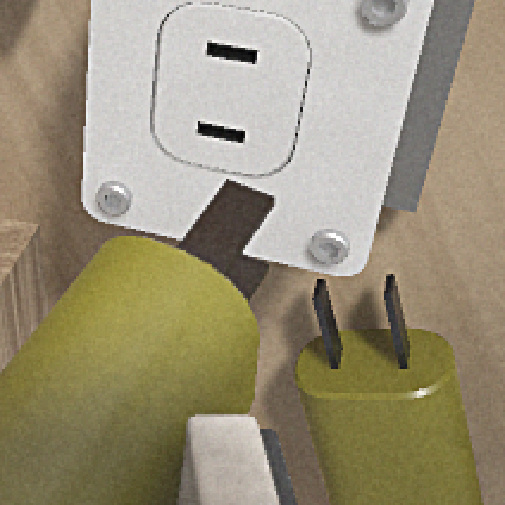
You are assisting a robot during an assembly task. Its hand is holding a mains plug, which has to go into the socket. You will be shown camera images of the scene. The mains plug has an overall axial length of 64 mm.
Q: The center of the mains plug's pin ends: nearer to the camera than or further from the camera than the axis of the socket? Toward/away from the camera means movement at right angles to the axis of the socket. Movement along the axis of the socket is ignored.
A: Further

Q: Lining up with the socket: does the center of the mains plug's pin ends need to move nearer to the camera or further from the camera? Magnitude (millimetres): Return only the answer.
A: 4.8 mm nearer

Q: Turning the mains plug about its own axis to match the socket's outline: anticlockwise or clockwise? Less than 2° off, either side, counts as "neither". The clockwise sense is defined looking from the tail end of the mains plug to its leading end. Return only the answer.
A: neither

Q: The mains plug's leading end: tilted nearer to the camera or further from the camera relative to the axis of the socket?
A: Nearer

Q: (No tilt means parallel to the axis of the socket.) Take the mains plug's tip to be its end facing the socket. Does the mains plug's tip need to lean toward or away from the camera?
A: It needs to lean away from the camera.

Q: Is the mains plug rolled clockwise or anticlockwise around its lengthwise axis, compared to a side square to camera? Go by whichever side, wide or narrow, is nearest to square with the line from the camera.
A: Anticlockwise

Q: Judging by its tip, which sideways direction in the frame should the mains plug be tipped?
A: Left

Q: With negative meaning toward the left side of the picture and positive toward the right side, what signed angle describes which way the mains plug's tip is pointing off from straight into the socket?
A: +11.1°
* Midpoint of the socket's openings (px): (226, 93)
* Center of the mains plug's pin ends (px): (249, 224)
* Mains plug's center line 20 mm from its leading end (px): (170, 338)
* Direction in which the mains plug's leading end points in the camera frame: [0.57, -0.64, 0.51]
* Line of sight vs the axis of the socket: 29.8°
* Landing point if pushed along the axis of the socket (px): (277, 145)
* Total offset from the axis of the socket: 10.4 mm
